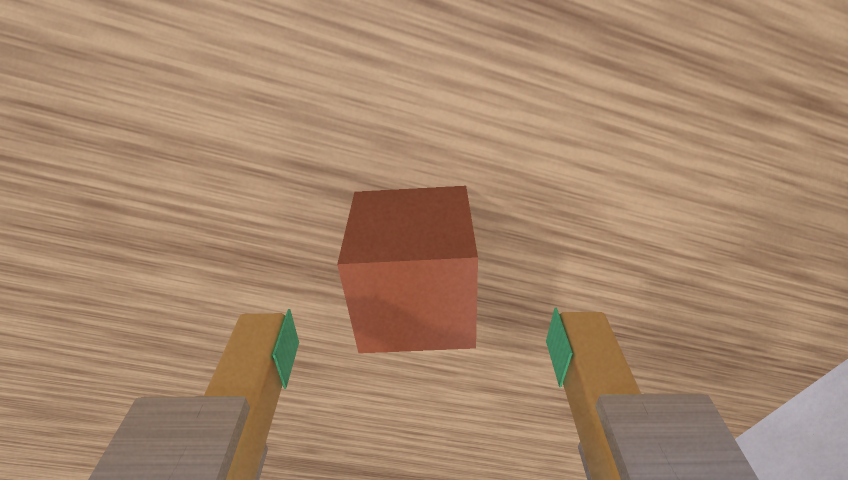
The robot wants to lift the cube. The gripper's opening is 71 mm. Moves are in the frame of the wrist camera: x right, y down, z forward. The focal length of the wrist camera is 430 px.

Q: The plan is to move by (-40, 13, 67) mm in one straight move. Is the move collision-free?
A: No

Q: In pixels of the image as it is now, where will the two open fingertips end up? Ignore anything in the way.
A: (248, 326) and (412, 325)

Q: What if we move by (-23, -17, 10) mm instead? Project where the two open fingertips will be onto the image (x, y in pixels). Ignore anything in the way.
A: (228, 264) and (462, 263)

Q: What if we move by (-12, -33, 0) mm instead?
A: (252, 205) and (507, 204)

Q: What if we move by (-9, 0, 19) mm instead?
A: (283, 314) and (504, 313)
